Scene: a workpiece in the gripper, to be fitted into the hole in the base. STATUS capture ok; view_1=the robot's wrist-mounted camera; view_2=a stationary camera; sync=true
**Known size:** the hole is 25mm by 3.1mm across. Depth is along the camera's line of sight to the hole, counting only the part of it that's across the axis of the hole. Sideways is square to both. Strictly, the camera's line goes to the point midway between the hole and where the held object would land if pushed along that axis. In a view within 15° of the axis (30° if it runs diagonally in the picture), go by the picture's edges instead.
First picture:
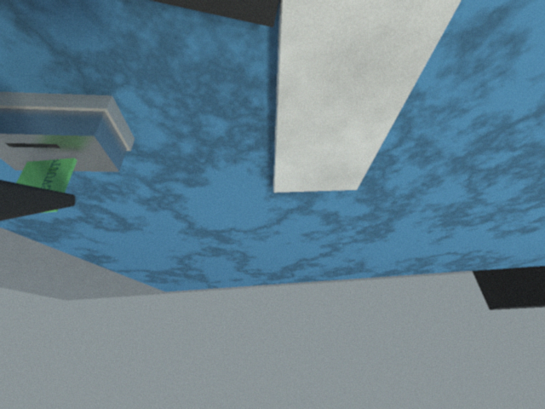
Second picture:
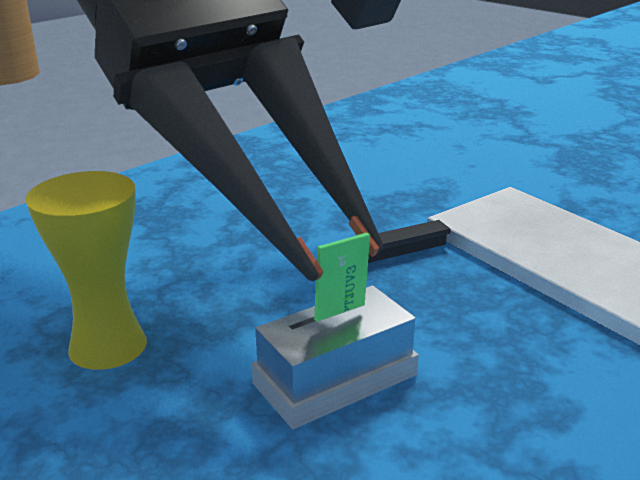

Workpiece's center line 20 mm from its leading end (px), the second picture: x=342, y=268
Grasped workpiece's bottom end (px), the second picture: x=339, y=312
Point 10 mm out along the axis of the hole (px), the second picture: x=316, y=297
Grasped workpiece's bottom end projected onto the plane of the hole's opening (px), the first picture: x=55, y=154
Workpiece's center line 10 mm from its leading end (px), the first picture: x=45, y=175
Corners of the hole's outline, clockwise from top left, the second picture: x=288, y=326, x=340, y=307, x=344, y=310, x=292, y=329
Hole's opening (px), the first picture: x=33, y=145

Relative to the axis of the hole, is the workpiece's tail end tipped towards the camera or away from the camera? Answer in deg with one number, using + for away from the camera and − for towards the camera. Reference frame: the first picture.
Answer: -4

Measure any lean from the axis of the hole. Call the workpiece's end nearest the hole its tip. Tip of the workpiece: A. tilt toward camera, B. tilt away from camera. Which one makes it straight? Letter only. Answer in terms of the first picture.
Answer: A
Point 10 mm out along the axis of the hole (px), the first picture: x=24, y=160

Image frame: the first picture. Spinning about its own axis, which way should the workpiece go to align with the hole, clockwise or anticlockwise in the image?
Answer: It should go clockwise.

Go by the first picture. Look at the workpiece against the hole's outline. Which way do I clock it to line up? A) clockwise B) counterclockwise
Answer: A
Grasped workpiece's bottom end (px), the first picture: x=52, y=160
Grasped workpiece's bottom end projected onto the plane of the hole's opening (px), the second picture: x=339, y=321
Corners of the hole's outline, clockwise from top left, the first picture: x=4, y=142, x=57, y=144, x=60, y=148, x=9, y=147
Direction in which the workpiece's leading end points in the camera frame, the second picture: [-0.04, 0.91, 0.42]
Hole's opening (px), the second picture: x=316, y=318
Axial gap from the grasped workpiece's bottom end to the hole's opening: 4 mm
